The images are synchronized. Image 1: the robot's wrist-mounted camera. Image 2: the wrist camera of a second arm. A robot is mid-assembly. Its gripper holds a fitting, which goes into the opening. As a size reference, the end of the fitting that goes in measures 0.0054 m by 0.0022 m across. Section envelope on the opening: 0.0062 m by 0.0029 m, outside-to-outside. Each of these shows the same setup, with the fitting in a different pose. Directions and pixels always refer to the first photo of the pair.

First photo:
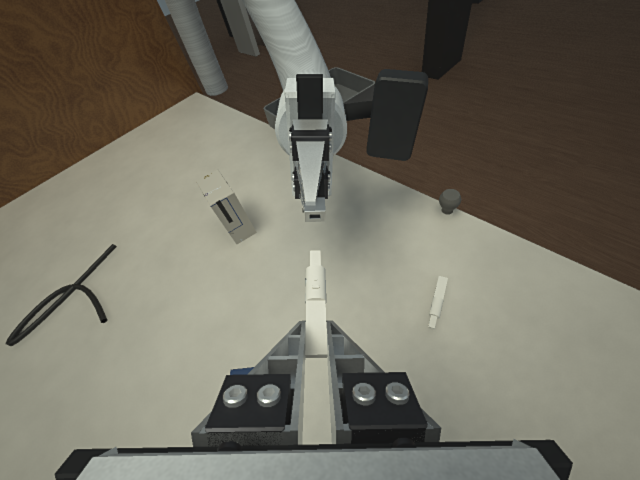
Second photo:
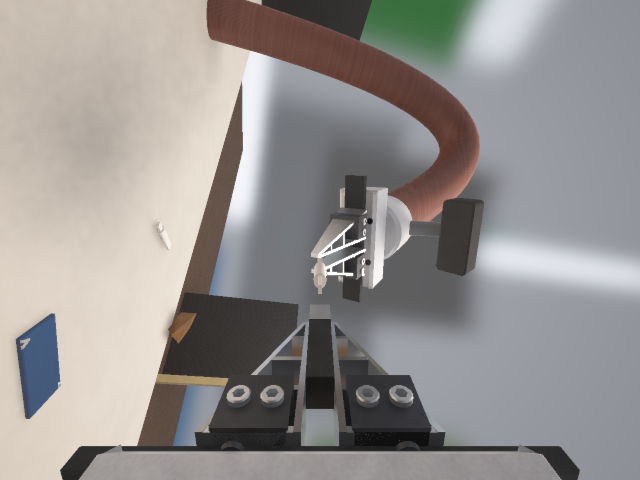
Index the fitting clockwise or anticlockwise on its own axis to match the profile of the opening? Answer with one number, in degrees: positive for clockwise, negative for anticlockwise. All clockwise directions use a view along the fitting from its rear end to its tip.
0
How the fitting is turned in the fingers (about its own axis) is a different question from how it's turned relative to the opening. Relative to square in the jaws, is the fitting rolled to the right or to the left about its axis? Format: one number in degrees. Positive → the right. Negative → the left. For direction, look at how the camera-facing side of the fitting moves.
0
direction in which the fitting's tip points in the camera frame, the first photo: [-0.02, -0.72, 0.69]
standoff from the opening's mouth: 26 mm

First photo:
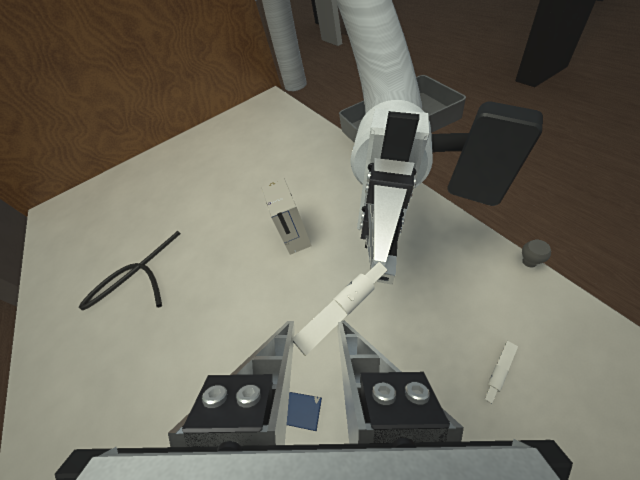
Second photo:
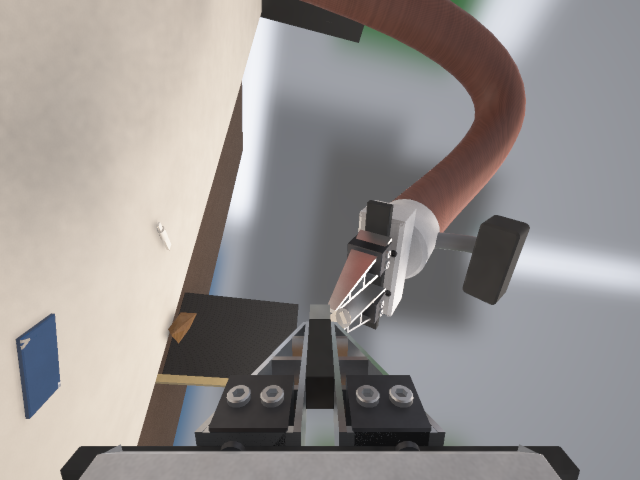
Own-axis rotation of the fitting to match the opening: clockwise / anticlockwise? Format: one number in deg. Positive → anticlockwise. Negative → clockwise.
20
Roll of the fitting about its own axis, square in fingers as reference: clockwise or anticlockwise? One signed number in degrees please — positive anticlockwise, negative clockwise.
-17
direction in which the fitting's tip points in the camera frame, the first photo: [0.71, -0.56, 0.42]
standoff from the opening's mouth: 2 mm

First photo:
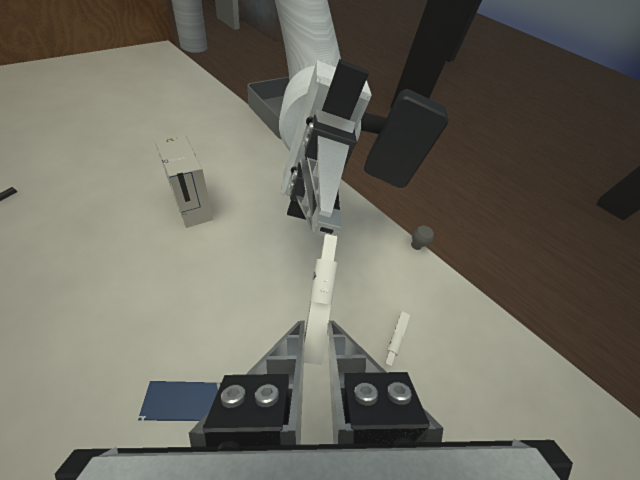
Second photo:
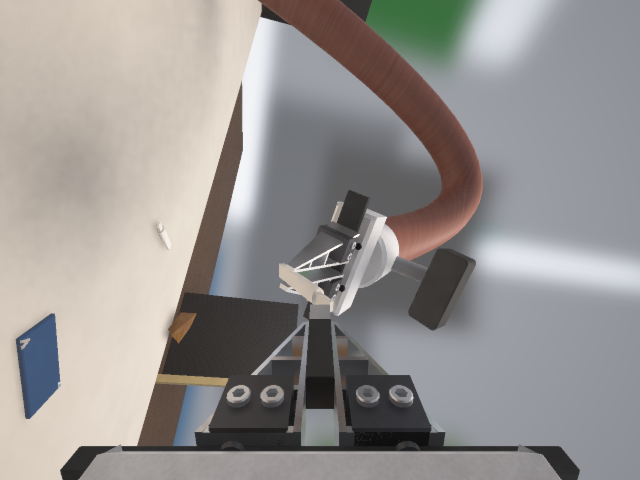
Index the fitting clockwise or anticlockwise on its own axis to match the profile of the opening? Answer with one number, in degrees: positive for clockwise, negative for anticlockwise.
4
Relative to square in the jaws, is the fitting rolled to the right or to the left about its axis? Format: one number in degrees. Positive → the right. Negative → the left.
11
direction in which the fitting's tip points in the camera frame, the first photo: [0.16, -0.96, 0.21]
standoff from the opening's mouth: 8 mm
